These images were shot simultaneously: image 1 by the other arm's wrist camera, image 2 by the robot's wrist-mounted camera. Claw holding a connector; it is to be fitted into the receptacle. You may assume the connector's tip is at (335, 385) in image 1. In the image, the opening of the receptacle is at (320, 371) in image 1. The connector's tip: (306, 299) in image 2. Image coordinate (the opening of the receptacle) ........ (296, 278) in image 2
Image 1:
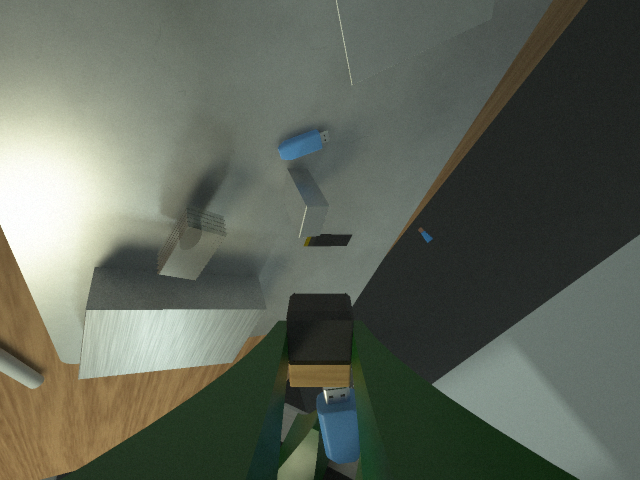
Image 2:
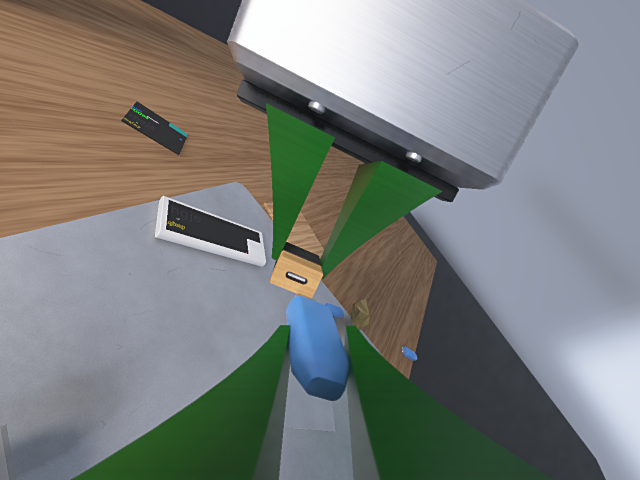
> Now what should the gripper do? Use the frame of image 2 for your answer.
Swing the connector's rear end 5° to the left and 5° nearer to the camera, pivoting on its tip. Roll it 3° anticlockwise, as seen from its rear end. Move the connector 3.4 mm to the left and 4.2 mm nearer to the camera. Then slide it straight in.
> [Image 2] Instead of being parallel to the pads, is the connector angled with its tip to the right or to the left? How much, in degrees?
Left, 9°
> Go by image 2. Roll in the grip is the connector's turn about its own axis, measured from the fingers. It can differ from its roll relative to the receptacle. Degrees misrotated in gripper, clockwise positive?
+27°
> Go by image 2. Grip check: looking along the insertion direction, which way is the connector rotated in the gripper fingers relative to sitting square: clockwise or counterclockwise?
Clockwise
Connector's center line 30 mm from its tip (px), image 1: (344, 442)
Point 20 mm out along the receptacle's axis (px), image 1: (320, 417)
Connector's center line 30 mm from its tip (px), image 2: (320, 363)
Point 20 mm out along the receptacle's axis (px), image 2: (295, 302)
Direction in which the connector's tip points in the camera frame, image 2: [-0.15, -0.32, 0.93]
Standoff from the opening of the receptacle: 8.7 mm
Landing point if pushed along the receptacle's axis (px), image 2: (305, 289)
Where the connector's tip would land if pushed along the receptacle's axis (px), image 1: (336, 364)
